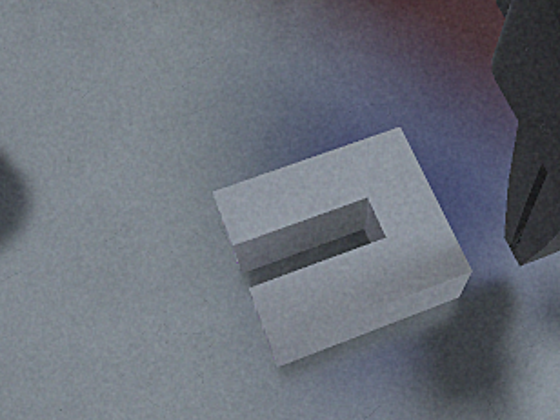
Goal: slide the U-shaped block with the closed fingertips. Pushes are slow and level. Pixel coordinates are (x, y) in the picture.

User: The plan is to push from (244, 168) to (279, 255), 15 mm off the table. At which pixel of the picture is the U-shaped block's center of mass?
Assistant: (345, 243)

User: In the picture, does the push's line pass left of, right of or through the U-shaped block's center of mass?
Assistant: Left of it

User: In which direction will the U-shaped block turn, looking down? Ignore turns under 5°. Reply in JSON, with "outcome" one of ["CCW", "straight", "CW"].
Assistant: {"outcome": "CCW"}
